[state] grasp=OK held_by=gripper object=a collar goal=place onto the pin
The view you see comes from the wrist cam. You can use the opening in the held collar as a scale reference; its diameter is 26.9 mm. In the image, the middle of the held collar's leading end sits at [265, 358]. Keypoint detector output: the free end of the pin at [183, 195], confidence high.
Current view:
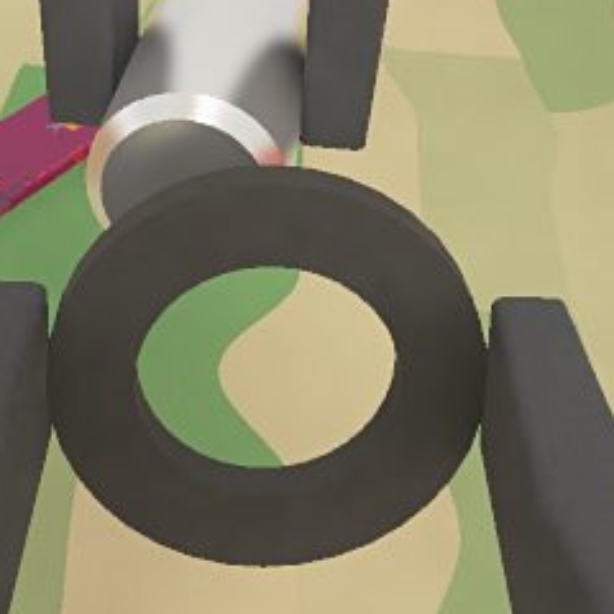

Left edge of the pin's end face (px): [101, 176]
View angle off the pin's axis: 31 degrees
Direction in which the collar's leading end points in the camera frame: [-0.02, -0.30, 0.95]
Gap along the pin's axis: 4 mm
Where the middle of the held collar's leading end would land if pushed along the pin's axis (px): [269, 334]

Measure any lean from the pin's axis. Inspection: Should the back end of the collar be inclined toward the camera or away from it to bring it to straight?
The back end should be inclined 5° away from the camera.

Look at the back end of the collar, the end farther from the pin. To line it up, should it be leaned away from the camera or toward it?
Away

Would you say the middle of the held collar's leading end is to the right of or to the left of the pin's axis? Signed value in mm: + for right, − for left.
12

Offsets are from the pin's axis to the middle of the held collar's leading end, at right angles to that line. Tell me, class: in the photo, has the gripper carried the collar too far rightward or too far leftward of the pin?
It has carried it too far rightward.

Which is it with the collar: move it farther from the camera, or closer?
Move it closer to the camera, 14 mm.

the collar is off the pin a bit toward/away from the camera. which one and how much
away, 14 mm
